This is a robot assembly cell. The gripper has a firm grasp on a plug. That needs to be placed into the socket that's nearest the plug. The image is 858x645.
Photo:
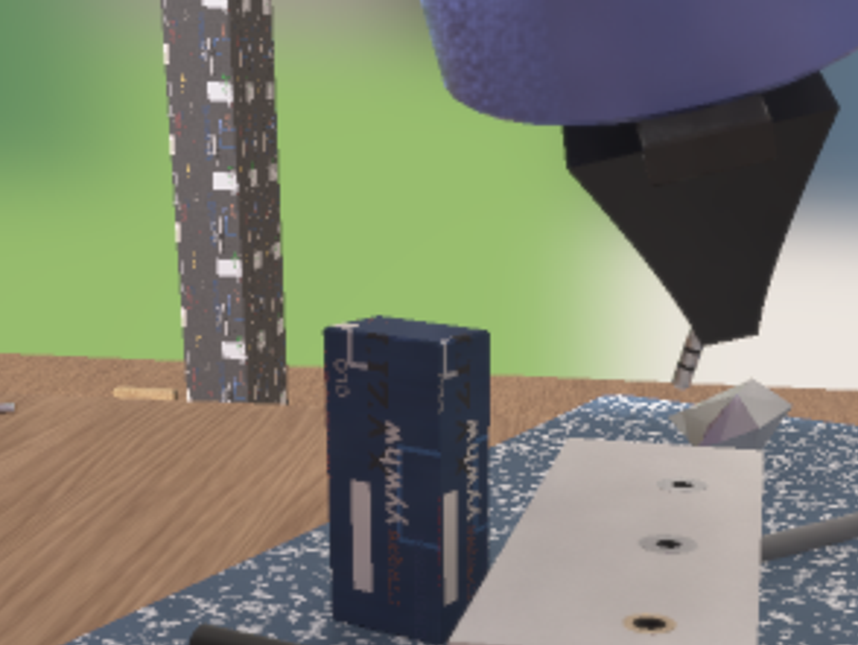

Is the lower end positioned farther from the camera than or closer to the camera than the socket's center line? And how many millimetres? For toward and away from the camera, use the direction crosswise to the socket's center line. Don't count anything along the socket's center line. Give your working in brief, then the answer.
Lower end at [679, 385], socket at [682, 485]
Gap along the axis ≈ 18.4 mm
Pushed straight in, it lands at [674, 482]
Its miss has a component of 2.6 px farther from the camera
Scale that way ≈ 1.46 px/mm
Offset = 2.6 / 1.46 = 1.8 mm
Final answer: Farther, 1.8 mm

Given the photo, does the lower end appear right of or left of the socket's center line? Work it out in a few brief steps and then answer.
Lower end at [679, 385], socket at [682, 485]
Gap along the axis ≈ 18.4 mm
Pushed straight in, it lands at [674, 482]
Its miss has a component of 8.0 px left
Scale that way ≈ 5.32 px/mm
Offset = 8.0 / 5.32 = 1.5 mm
Final answer: Left

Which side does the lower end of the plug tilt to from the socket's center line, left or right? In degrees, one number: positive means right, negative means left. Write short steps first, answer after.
Lower end at [679, 385]
10 mm back along its center line: [696, 338]
If it were straight, that would be at [682, 331]
The difference has a component of 14.0 px right
At about 5.54 px/mm, that's 14.0 / 5.54 = 2.5 mm
Its top leans asin(2.5 / 10) = 14° that way, so its lower end points left
Final answer: -14

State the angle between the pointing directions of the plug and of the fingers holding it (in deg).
27°

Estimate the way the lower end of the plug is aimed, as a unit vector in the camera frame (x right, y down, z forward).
[-0.28, 0.76, 0.58]

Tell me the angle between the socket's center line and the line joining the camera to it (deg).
74°
